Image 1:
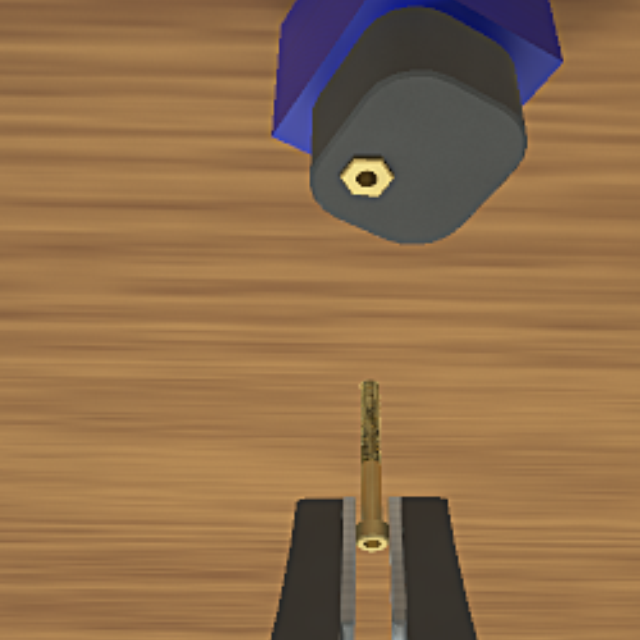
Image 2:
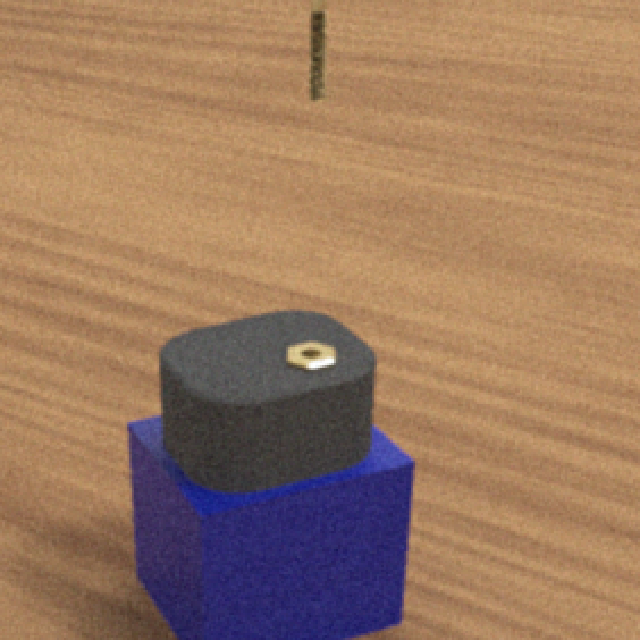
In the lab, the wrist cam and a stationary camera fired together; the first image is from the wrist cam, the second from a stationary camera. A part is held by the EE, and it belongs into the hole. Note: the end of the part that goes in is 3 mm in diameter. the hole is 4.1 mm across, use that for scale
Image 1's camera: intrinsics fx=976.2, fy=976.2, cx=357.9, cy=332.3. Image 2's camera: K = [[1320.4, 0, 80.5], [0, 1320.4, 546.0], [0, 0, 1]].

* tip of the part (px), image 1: (369, 384)
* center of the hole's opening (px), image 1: (367, 179)
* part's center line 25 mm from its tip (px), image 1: (372, 529)
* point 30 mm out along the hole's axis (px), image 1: (368, 299)
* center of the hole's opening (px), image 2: (310, 353)
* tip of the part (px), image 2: (316, 99)
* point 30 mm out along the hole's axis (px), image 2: (315, 201)
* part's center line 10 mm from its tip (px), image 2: (318, 38)
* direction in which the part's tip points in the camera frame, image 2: [0.08, 0.82, 0.57]
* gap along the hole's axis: 48.0 mm
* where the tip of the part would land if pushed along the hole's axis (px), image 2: (309, 354)
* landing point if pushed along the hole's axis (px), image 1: (367, 177)
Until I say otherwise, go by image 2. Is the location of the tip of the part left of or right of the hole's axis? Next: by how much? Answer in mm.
left, 0.2 mm
